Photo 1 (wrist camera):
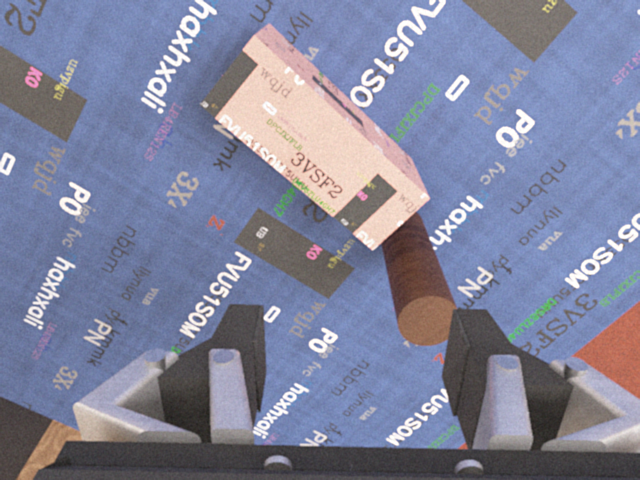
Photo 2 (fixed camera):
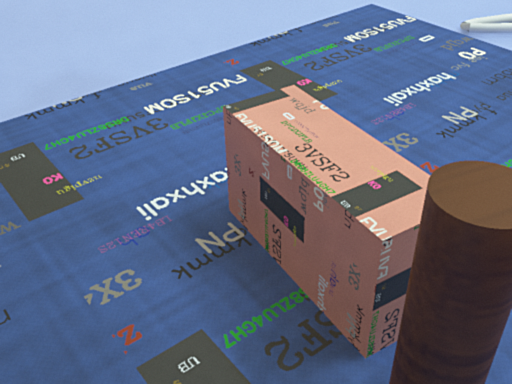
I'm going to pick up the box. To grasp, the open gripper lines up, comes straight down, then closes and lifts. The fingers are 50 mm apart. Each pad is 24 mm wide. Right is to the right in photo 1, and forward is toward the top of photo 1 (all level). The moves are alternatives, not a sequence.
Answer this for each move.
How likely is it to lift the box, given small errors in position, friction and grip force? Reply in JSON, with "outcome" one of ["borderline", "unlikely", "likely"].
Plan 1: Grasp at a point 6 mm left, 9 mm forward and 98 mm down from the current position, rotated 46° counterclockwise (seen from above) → {"outcome": "borderline"}
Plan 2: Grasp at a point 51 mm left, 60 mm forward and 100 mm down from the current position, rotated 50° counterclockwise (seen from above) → {"outcome": "likely"}
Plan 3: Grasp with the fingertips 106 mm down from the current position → {"outcome": "unlikely"}
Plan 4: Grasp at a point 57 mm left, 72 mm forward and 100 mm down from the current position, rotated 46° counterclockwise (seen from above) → {"outcome": "unlikely"}
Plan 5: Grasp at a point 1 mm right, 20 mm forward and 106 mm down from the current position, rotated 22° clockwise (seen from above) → {"outcome": "unlikely"}
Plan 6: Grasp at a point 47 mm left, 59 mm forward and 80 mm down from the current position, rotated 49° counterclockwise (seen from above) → {"outcome": "unlikely"}
